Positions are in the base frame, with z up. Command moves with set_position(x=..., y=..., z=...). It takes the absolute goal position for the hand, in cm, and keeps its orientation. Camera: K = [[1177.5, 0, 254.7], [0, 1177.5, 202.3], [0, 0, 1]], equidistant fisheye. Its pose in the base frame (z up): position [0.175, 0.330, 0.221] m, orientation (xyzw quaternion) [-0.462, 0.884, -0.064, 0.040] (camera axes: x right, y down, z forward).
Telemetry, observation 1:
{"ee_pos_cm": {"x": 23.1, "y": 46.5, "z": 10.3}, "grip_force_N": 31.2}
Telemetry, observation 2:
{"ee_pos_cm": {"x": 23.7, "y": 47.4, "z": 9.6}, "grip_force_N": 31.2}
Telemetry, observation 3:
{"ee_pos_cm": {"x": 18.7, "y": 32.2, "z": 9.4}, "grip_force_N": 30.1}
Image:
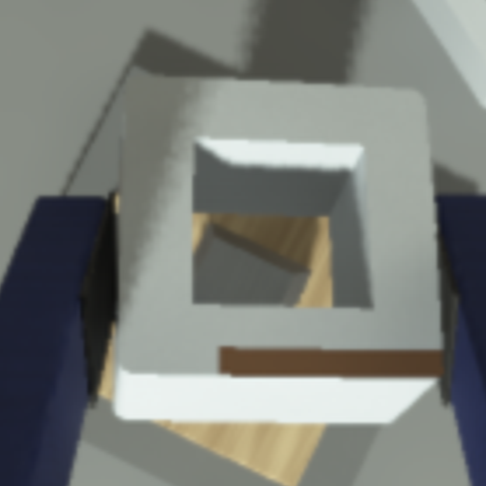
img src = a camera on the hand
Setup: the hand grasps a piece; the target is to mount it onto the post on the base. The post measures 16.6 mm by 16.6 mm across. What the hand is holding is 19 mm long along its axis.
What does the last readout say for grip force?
30.1 N
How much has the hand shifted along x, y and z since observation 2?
{"x": -5.0, "y": -15.2, "z": -0.2}
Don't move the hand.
set_position(x=18.7, y=32.2, z=9.4)
